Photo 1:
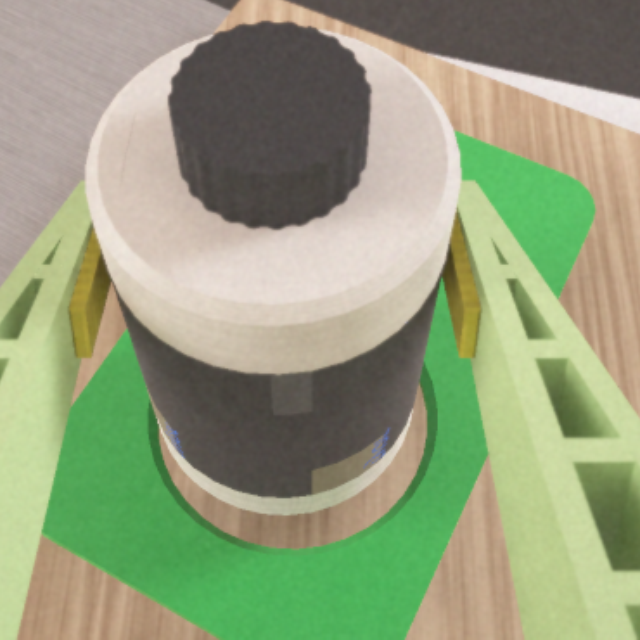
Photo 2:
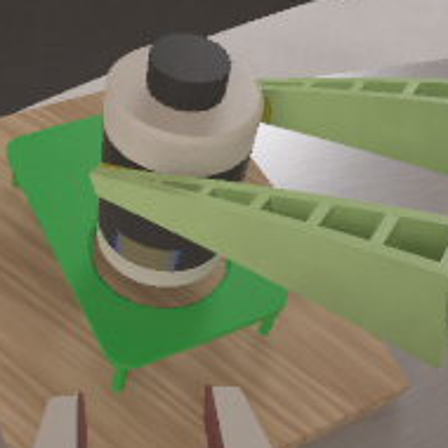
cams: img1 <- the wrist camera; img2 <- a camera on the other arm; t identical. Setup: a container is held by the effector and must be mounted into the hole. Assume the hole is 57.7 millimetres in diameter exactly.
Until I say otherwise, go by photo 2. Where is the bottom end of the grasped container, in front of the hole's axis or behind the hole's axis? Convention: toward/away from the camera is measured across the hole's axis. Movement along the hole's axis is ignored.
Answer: in front

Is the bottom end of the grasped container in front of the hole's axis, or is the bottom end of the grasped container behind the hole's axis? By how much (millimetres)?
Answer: in front, 1 mm

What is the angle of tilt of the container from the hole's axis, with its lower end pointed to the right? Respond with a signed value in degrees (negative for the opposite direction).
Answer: 0.0

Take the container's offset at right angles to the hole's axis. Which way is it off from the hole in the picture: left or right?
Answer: Left

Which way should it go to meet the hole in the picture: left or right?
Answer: Right
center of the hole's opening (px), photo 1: (292, 409)
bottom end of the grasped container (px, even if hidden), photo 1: (284, 391)
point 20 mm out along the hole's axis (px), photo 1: (291, 367)
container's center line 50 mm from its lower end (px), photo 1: (278, 264)
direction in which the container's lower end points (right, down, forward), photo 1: [0.01, 0.56, 0.83]
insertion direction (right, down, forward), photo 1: [0.01, 0.56, 0.83]
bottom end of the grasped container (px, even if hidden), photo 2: (160, 236)
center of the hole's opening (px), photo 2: (160, 247)
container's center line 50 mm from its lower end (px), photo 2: (175, 150)
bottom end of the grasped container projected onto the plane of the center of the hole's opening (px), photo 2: (158, 249)
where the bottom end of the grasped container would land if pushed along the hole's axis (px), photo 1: (285, 408)
